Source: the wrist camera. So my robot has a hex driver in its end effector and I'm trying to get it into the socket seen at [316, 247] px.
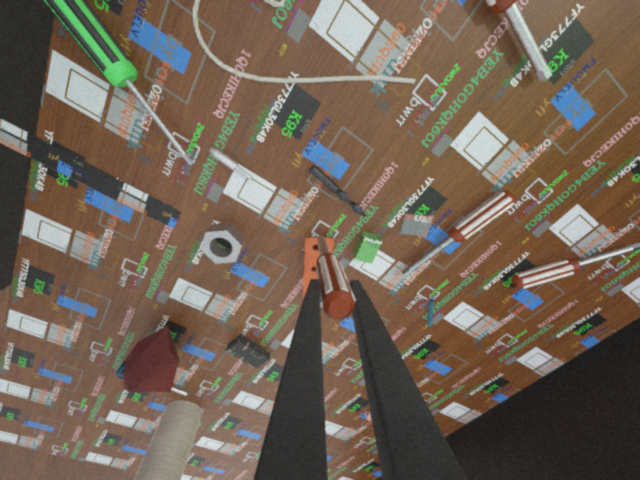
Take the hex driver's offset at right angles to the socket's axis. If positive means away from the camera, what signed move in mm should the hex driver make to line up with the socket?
+18.9 mm
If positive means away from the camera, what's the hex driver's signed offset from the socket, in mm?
-18.9 mm
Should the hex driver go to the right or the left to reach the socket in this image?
The left
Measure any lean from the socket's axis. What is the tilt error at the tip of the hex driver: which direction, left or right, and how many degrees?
Left, 2°
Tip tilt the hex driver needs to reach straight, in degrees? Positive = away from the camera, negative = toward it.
-12°
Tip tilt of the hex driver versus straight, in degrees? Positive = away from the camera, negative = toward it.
+12°
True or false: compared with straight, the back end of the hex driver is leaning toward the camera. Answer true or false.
true
